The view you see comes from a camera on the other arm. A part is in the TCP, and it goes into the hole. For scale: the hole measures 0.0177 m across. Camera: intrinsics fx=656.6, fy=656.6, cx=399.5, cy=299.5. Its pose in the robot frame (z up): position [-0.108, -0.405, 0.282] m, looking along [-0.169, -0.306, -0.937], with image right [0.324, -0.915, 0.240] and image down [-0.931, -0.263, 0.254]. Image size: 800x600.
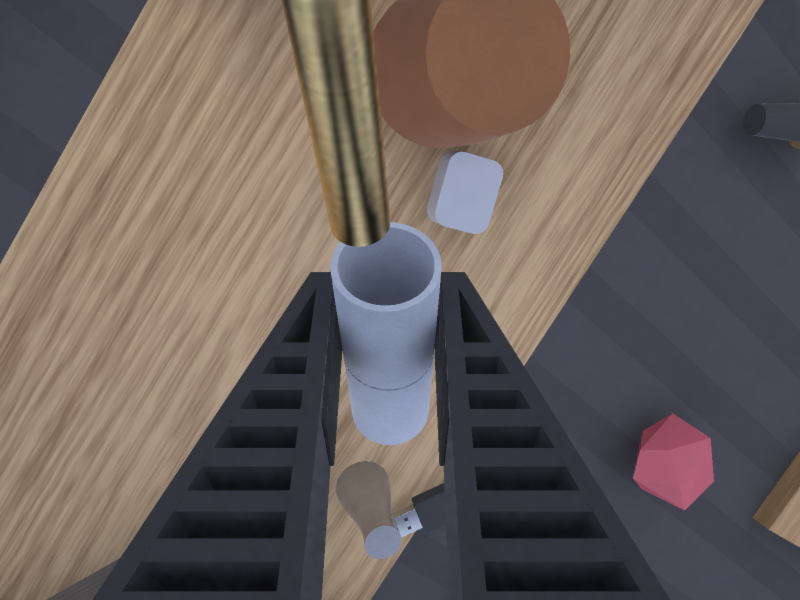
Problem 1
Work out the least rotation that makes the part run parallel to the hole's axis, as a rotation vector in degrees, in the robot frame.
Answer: [2, 1, -2]

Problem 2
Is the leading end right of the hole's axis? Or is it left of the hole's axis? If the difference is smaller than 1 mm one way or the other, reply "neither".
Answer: Left

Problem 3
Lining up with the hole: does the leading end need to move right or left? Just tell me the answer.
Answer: Right

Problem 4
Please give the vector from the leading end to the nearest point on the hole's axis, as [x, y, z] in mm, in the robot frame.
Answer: [2.2, -3.5, -0.1]

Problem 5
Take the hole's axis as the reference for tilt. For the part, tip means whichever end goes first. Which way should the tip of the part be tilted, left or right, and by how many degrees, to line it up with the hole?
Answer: Left, 3 degrees

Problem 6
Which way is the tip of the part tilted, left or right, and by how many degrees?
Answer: Right, 3 degrees

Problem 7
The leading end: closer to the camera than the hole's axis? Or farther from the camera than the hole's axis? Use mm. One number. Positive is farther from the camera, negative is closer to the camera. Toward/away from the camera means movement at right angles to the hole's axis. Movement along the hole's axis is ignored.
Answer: -1.1

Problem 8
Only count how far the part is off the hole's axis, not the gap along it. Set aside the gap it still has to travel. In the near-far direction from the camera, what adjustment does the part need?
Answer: Move it farther from the camera.

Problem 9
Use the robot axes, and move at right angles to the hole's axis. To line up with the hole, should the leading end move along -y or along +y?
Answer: -y

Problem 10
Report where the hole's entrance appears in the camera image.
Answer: (386, 264)

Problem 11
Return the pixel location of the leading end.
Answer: (360, 222)

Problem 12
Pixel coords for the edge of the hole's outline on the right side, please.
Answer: (434, 262)

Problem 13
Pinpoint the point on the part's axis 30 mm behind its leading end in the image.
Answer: (337, 70)

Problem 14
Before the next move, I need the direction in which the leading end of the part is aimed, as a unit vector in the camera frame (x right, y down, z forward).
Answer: [0.05, 0.54, 0.84]

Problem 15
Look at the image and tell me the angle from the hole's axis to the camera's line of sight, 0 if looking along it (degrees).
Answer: 36°

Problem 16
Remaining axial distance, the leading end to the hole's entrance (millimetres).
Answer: 13.6 mm

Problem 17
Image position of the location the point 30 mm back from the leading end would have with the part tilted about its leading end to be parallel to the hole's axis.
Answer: (348, 68)

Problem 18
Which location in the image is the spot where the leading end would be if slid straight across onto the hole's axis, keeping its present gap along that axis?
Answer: (384, 216)

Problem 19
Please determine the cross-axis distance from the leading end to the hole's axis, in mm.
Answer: 4.2 mm
